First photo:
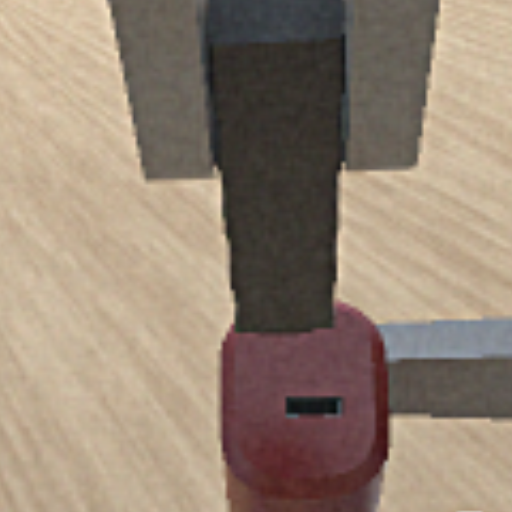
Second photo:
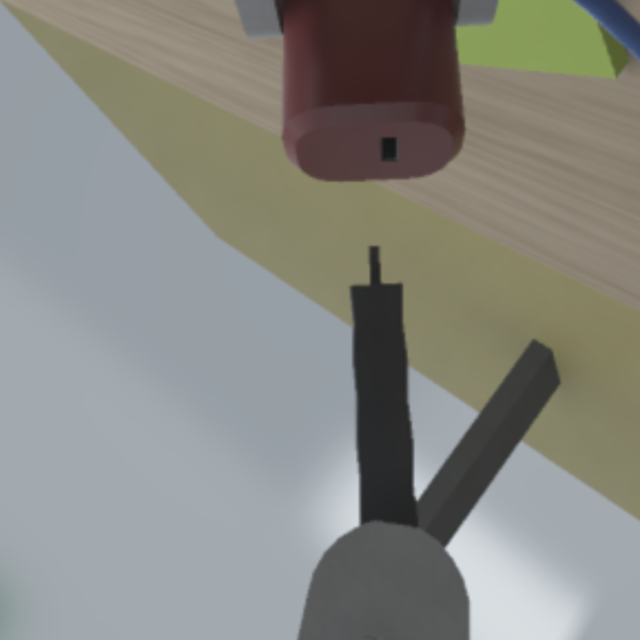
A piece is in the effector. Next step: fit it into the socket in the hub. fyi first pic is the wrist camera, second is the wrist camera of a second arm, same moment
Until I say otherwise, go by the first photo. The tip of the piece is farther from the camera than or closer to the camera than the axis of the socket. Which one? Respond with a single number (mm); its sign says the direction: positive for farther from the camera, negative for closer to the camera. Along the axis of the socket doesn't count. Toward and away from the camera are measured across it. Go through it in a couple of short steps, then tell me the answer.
The first photo: tip at [284, 328], socket at [314, 406]
The second photo: tip at [374, 252], socket at [389, 149]
Let g be the gap along the axis, d the offset away from the first photo's camera, and s the offset to the right in the first photo
s ≈ -2.6 mm
In the first photo it looks 6.0 mm out along the axis: 0.42 g + 0.91 d + 0.02 s = 6.0
In the second photo it looks 10.3 mm out along the axis: 0.87 g - 0.04 d - 0.49 s = 10.3
Solving: g = 10.5 mm, d = 1.8 mm
Answer: 1.8

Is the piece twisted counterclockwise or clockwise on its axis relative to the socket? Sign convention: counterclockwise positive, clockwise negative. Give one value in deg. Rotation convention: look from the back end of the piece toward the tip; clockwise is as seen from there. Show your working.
Across its tip, its midline runs from [258, 329] to [311, 327]
Matched to the socket, that would run from [258, 329] to [311, 327]
So it's rolled about 0°
Answer: 0

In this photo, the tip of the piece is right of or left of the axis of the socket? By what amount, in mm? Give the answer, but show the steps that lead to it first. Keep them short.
Tip at [284, 328], socket at [314, 406]
Gap along the axis ≈ 10.5 mm
Pushed straight in, it lands at [284, 386]
Its miss has a component of 30.3 px left
Scale that way ≈ 11.55 px/mm
Offset = 30.3 / 11.55 = 2.6 mm
Answer: Left, 2.6 mm
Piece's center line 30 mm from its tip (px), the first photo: [277, 85]
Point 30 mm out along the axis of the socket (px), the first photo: [324, 210]
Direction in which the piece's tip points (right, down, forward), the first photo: [0.07, 0.28, 0.96]
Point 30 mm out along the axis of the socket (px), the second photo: [404, 447]
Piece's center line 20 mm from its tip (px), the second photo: [385, 456]
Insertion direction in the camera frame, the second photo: [-0.02, -0.93, 0.37]
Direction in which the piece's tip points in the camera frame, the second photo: [-0.03, -0.93, 0.36]
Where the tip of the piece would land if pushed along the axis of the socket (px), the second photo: [370, 162]
